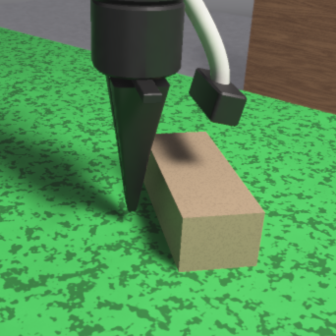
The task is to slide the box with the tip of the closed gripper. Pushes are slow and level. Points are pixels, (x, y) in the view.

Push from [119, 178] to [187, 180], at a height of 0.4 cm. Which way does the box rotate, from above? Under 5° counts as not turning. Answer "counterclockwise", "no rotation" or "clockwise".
clockwise
